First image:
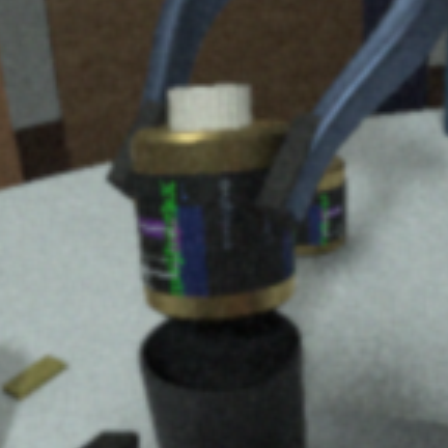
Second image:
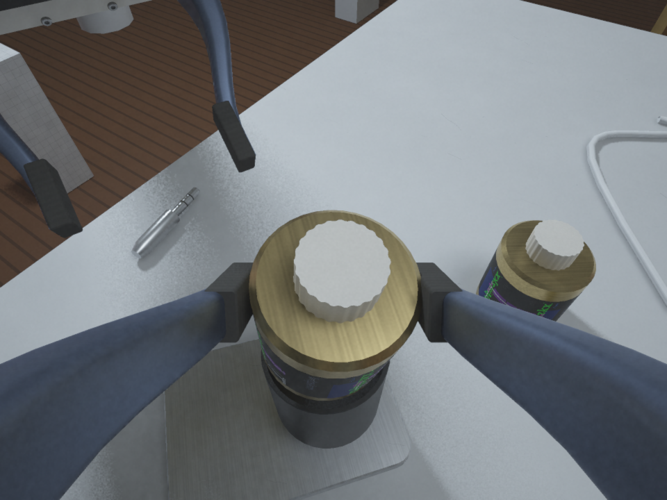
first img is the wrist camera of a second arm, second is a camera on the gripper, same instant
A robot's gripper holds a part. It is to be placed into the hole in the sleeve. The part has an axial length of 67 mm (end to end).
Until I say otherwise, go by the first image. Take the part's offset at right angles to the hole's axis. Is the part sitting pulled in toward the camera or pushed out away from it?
Pushed out away from the camera, 1.8 mm.

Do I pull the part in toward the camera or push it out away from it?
Pull it in toward the camera, 1.8 mm.

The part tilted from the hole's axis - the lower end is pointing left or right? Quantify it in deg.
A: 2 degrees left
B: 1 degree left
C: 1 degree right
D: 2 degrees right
A

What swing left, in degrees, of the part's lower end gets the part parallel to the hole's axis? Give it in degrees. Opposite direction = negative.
-2

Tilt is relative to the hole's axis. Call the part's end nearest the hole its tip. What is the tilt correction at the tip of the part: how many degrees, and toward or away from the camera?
11° away from the camera

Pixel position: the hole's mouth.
[219, 343]

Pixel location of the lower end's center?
[220, 297]

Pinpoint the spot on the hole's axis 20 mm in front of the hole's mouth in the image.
[213, 290]

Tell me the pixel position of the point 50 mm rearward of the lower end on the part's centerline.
[211, 142]

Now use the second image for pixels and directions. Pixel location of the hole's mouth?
[325, 347]

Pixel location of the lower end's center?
[323, 336]

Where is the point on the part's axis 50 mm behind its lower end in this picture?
[336, 287]

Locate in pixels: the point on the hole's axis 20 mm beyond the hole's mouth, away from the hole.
[325, 325]

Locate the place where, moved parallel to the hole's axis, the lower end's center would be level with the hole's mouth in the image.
[324, 353]

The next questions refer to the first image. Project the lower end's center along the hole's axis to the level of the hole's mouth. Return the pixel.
[225, 339]

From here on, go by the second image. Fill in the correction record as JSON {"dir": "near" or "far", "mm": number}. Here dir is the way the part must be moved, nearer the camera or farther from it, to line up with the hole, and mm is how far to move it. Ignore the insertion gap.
{"dir": "far", "mm": 2.7}
